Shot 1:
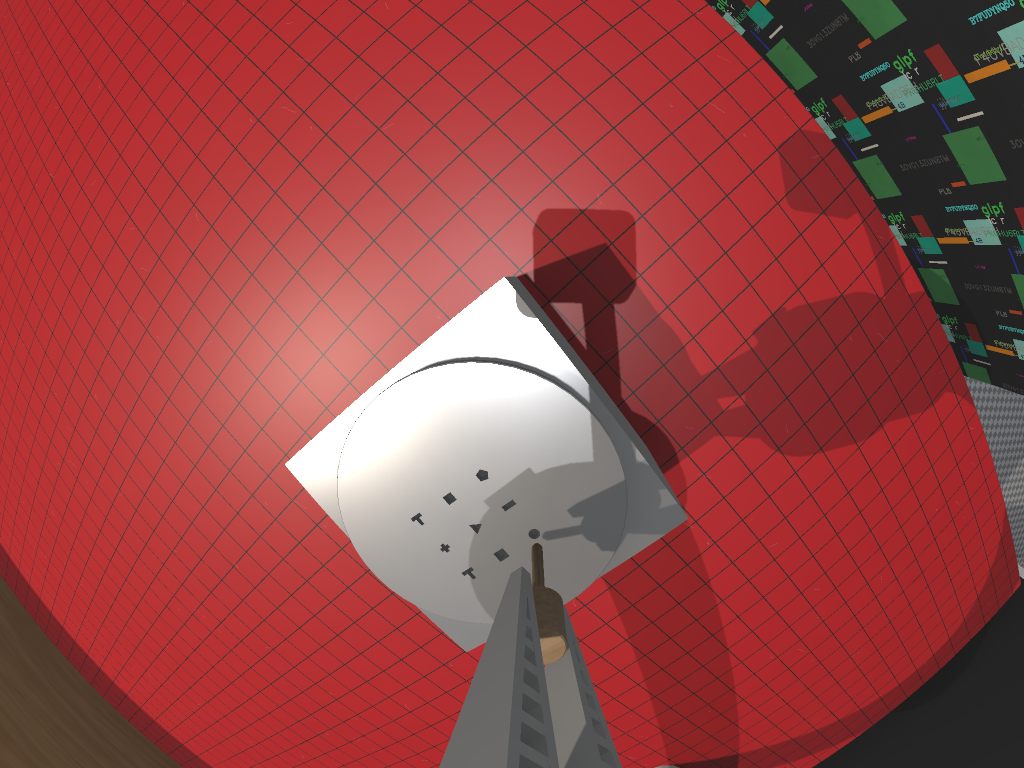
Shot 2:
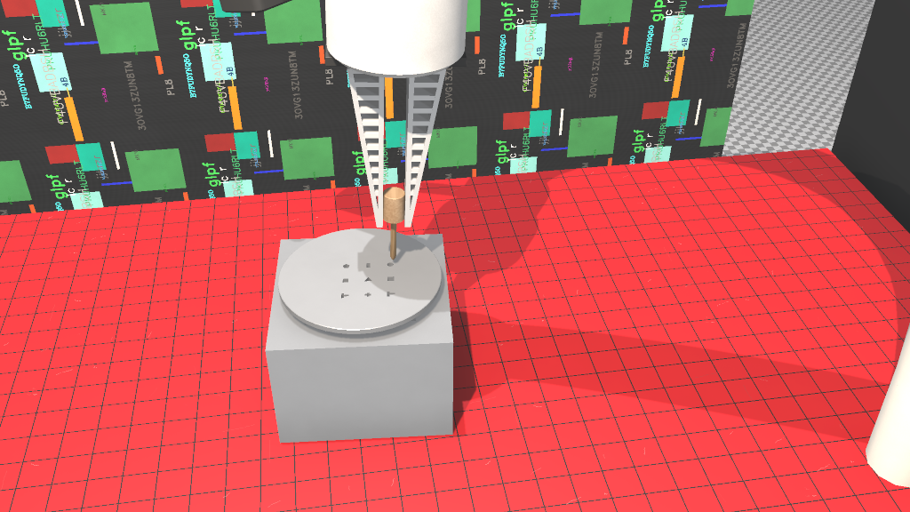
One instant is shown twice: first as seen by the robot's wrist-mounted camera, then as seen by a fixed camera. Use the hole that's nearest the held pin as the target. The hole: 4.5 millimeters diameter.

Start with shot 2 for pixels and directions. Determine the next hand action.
Tilt the held pin's tail end 3 degrees left, pivoting on its leading end. Move the held pin 2 mm left. Then push it straight in.

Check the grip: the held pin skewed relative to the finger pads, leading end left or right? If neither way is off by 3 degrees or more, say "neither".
neither

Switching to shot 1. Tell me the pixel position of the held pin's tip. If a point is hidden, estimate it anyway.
(536, 544)

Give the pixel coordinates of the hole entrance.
(534, 533)

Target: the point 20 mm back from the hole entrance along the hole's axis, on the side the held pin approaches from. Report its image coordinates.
(533, 561)

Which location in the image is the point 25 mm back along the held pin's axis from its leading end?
(538, 584)

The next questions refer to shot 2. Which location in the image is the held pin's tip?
(393, 259)

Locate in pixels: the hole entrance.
(390, 264)

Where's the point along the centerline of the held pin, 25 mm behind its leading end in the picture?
(393, 230)

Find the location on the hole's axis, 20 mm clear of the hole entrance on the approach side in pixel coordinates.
(389, 241)

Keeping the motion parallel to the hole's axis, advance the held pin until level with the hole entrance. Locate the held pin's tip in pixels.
(393, 264)

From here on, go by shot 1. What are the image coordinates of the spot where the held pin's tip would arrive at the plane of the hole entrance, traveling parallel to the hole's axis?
(537, 538)

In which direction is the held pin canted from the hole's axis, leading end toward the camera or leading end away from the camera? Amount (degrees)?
2 degrees toward
